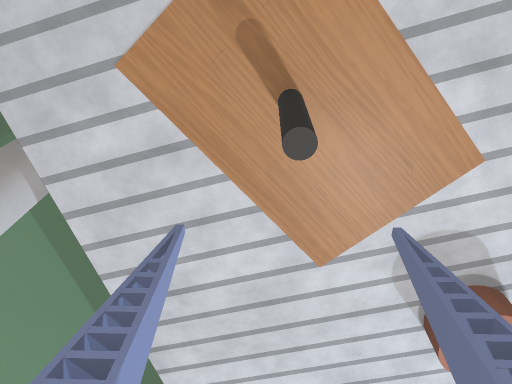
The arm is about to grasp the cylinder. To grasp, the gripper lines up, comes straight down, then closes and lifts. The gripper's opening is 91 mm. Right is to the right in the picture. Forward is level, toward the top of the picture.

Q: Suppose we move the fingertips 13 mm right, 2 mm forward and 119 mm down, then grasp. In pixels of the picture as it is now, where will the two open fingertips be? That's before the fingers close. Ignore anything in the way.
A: (234, 135) and (361, 136)

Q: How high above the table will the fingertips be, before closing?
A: 99 mm

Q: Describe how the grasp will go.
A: It's held firmly, and lifts cleanly.
